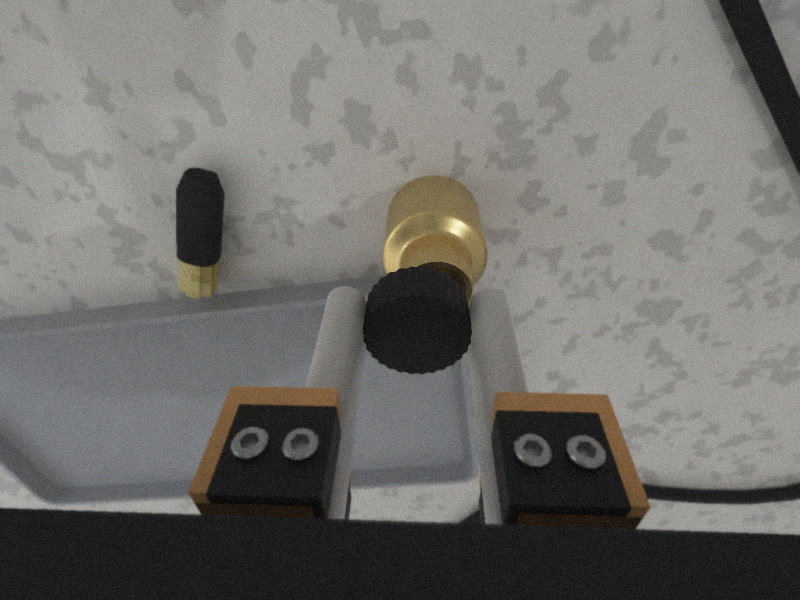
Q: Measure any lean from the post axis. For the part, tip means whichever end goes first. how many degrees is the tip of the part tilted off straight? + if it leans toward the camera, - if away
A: +2°
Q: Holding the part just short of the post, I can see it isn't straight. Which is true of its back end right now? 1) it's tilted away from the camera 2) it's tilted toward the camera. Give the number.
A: 1
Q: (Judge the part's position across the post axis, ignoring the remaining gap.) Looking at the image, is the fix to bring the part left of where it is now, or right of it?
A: The fix is to bring it right.
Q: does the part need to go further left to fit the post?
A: no
